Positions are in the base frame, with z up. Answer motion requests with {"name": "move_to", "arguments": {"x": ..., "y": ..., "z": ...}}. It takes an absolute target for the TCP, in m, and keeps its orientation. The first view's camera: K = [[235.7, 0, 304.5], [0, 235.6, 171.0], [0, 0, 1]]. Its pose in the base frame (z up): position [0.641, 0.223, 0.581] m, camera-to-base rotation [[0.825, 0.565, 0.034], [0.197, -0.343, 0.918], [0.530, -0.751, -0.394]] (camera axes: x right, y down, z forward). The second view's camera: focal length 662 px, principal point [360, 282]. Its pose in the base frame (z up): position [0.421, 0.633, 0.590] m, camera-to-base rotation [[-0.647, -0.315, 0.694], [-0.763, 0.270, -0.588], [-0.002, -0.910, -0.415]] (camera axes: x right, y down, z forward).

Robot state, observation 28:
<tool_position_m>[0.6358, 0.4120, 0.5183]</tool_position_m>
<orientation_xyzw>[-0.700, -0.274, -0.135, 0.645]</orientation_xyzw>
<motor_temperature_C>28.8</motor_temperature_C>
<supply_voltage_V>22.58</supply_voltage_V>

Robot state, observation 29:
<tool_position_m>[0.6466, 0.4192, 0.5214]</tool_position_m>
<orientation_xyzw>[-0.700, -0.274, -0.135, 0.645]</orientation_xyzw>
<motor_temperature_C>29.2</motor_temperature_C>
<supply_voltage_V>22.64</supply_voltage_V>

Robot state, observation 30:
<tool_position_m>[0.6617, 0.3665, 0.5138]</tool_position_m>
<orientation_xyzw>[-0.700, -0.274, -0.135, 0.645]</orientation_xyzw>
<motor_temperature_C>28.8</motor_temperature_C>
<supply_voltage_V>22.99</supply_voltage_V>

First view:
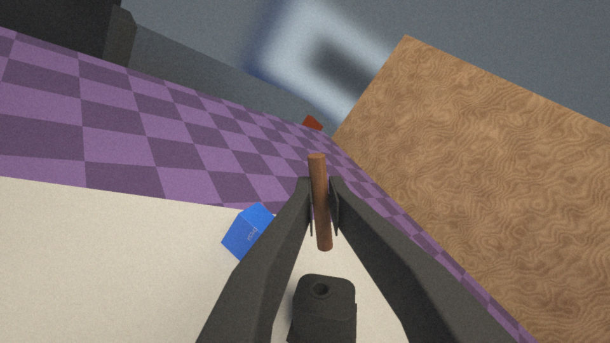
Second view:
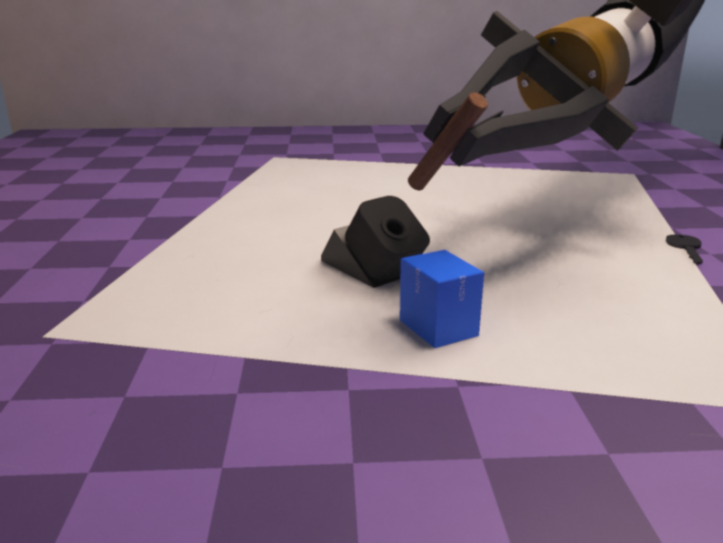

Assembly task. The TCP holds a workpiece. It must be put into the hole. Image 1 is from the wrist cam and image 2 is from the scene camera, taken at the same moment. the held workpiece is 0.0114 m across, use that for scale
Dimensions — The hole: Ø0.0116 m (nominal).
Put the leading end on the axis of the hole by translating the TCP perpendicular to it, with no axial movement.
{"name": "move_to", "arguments": {"x": 0.6593, "y": 0.3654, "z": 0.5122}}

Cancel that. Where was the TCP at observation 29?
[0.6466, 0.4192, 0.5214]

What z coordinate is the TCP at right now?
0.5138 m

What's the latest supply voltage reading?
22.99 V

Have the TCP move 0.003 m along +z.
{"name": "move_to", "arguments": {"x": 0.6617, "y": 0.3665, "z": 0.5168}}
